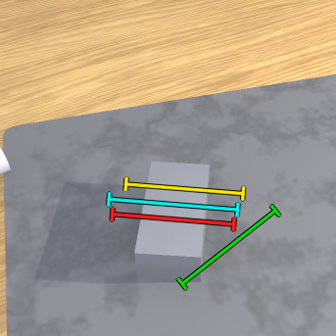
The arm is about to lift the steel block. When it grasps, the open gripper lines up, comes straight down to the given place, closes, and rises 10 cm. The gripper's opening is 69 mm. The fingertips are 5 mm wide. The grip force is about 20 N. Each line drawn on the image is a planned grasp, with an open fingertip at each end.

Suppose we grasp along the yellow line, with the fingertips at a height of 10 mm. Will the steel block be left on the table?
No.
